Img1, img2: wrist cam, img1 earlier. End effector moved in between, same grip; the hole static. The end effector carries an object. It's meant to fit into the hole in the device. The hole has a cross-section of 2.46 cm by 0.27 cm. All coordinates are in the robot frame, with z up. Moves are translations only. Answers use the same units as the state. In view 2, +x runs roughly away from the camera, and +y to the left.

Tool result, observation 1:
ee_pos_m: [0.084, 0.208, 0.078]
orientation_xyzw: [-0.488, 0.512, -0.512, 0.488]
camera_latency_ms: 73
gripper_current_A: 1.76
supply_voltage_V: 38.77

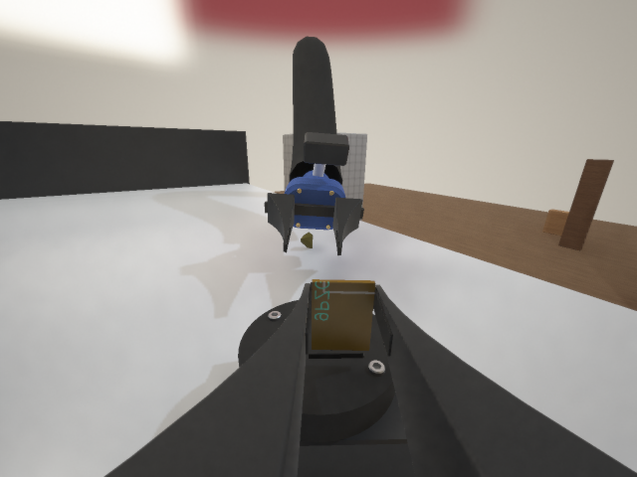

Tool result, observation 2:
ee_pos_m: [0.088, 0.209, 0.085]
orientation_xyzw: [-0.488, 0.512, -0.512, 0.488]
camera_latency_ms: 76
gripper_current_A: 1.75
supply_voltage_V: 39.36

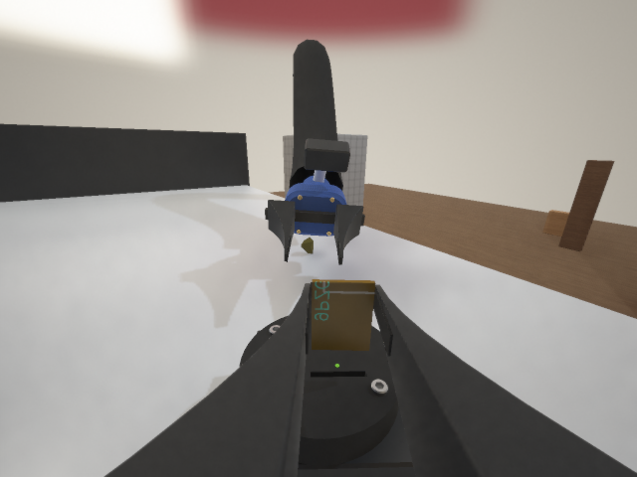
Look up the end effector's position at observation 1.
[0.084, 0.208, 0.078]
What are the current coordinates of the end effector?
[0.088, 0.209, 0.085]
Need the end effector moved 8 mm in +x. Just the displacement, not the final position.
[0.008, 0.000, 0.000]
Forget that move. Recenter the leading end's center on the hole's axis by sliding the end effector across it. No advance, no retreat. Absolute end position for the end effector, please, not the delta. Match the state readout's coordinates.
[0.089, 0.209, 0.085]
